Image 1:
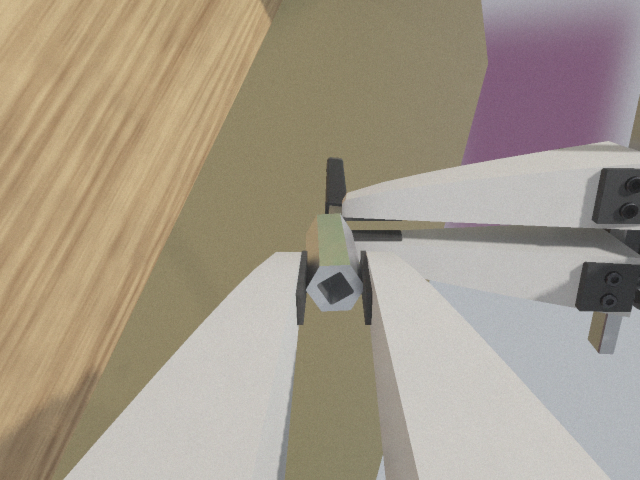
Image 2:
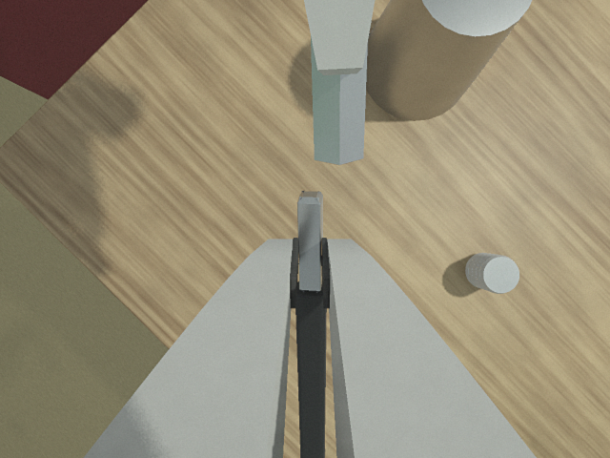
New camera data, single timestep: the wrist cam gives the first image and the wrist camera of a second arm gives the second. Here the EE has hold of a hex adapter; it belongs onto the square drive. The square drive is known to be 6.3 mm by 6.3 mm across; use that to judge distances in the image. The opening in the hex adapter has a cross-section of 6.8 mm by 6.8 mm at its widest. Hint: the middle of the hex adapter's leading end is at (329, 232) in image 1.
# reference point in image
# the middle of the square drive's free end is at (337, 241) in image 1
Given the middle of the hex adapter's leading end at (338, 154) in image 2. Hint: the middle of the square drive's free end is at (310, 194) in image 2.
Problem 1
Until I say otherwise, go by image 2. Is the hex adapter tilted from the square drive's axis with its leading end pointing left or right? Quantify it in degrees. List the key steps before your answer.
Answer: Leading end at (338, 154)
10 mm back along its center line: (338, 116)
If it were straight, that would be at (338, 116)
The difference has a component of 0.9 px left
At about 4.08 px/mm, that's 0.9 / 4.08 = 0.2 mm
Its back end leans asin(0.2 / 10) = 1° that way, so its leading end points right
Answer: Right, 1 degree
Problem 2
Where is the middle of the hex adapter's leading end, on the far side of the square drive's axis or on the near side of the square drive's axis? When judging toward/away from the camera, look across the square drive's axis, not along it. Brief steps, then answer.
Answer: Image 2: leading end at (338, 154), square drive at (310, 194)
Image 1: leading end at (329, 232), square drive at (337, 241)
Let g be the gap along the axis, d the offset away from image 2's camera, and s the offset to the right in image 2
s ≈ 7.1 mm
In image 2 it looks 10.0 mm out along the axis: 0.91 g + 0.42 d - 0.01 s = 10.0
In image 1 it looks -2.5 mm across the axis (right is positive): -1.0 d + 0.04 s = -2.5
Solving: g = 9.8 mm, d = 2.8 mm
Answer: Far side
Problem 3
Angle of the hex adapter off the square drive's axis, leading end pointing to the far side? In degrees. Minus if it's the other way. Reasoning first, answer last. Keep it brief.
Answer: Leading end at (338, 154)
10 mm back along its center line: (338, 116)
If it were straight, that would be at (338, 116)
The difference has a component of 0.5 px to the near side
At about 1.07 px/mm, that's 0.5 / 1.07 = 0.5 mm
Its back end leans asin(0.5 / 10) = 3° that way, so its leading end points to the far side
Answer: 3
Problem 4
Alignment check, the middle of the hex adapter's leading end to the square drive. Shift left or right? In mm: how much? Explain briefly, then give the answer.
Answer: Leading end at (338, 154), square drive at (310, 194)
Gap along the axis ≈ 9.8 mm
Pushed straight on, it lands at (337, 189)
Its miss has a component of 26.8 px right
Scale that way ≈ 3.76 px/mm
Offset = 26.8 / 3.76 = 7.1 mm
Answer: Left, 7.1 mm
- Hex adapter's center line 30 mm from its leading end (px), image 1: (334, 278)
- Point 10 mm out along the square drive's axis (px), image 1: (337, 253)
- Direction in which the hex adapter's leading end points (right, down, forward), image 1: [-0.04, -0.39, 0.92]
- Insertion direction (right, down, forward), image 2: [0.01, 0.87, 0.49]
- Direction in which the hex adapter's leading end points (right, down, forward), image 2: [0.03, 0.85, 0.53]
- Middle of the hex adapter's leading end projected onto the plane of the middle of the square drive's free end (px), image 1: (329, 221)
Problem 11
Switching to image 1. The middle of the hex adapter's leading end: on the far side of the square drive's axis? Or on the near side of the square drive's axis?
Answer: Near side
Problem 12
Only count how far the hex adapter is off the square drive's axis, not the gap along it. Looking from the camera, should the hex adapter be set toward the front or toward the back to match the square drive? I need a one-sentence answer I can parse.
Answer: It should be set toward the back.
